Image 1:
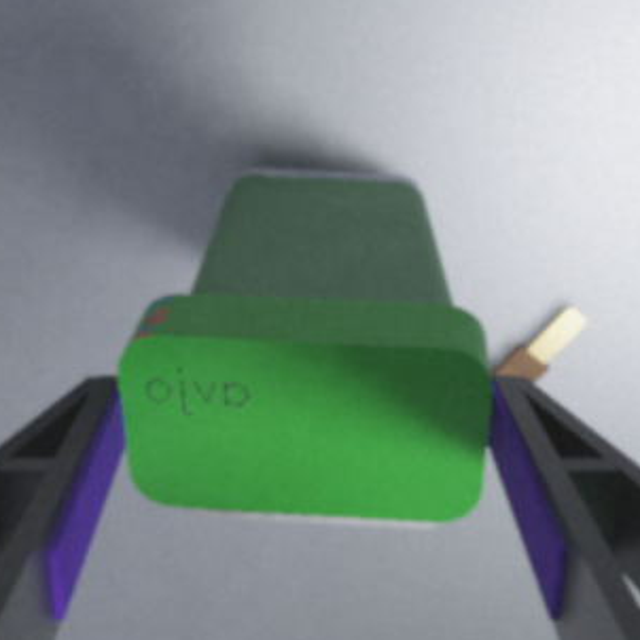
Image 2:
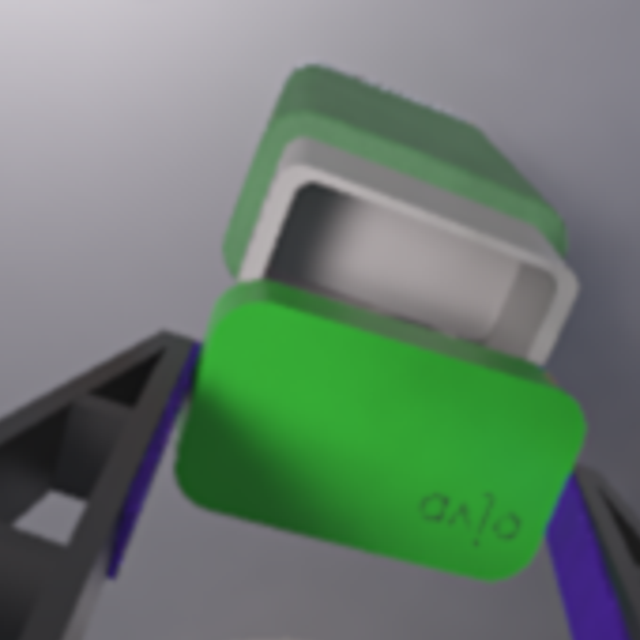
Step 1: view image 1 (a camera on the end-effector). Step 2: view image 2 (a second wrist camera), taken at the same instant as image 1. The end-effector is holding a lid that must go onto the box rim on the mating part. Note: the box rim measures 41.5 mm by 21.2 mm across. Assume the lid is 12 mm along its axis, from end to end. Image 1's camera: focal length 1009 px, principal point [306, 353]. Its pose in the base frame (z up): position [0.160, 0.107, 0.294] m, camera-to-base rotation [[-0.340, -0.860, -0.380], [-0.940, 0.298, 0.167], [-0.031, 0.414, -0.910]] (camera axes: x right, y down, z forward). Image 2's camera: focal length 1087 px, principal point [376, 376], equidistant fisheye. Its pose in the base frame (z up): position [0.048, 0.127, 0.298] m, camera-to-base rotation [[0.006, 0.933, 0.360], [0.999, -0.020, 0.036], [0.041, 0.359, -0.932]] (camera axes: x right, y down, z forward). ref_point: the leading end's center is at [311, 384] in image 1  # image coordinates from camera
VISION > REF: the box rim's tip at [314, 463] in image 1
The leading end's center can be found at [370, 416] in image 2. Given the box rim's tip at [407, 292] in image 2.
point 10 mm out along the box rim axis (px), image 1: [312, 499]
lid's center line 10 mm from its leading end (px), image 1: [303, 424]
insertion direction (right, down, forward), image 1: [0.03, -0.41, 0.91]
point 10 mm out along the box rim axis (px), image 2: [413, 316]
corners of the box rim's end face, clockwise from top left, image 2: [285, 158], [585, 275], [519, 416], [227, 310]
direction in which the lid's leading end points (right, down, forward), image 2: [-0.14, -0.30, 0.94]
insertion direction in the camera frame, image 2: [-0.04, -0.36, 0.93]
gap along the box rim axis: 0.0054 m
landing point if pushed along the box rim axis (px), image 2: [368, 400]
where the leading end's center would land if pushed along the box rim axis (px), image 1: [312, 367]
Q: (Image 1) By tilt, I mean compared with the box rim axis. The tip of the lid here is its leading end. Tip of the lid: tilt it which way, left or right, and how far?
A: 3.9° to the left
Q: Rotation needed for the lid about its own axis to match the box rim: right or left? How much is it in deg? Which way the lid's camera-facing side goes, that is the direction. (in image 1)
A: 2.3 degrees right
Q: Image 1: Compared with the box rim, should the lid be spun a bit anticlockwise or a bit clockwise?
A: clockwise
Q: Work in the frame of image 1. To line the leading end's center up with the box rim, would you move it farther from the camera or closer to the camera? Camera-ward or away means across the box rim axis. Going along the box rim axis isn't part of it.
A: farther
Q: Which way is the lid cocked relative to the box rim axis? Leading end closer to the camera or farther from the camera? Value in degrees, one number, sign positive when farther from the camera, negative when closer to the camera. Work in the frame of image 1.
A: -5.0
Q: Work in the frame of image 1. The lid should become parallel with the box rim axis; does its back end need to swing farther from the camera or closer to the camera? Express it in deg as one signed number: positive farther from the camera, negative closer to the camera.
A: -5.0
